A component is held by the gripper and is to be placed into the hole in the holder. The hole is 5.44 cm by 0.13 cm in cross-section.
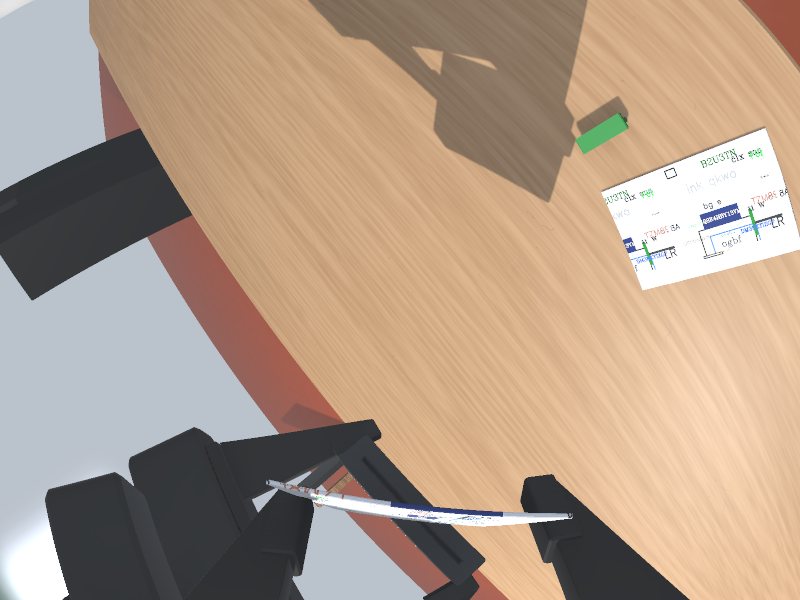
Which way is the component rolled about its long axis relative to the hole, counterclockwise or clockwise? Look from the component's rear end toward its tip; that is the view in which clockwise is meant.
counterclockwise

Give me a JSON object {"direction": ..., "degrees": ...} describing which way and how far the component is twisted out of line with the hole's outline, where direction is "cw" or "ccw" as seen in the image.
{"direction": "ccw", "degrees": 41}

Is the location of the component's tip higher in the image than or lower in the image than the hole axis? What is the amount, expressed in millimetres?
lower, 3.1 mm

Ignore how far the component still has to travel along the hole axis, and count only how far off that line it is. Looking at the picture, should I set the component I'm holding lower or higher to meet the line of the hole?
higher

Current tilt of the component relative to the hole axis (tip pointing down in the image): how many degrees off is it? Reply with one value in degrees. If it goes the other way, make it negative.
0

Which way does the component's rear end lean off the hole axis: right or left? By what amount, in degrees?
left, 1°

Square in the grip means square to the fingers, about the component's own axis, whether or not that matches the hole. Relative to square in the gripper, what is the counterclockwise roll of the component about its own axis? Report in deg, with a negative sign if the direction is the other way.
-9
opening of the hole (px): (410, 510)
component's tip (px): (408, 518)
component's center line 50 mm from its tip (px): (413, 514)
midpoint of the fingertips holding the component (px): (418, 498)
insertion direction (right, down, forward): [-0.02, 0.52, 0.85]
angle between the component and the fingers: 48°
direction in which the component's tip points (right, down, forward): [0.00, 0.52, 0.85]

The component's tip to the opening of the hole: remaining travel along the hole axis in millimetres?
Unclear from nearly end-on: roughly 0 to 16 mm. A look from the side would help.
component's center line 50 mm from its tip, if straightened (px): (416, 513)
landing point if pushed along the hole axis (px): (408, 519)
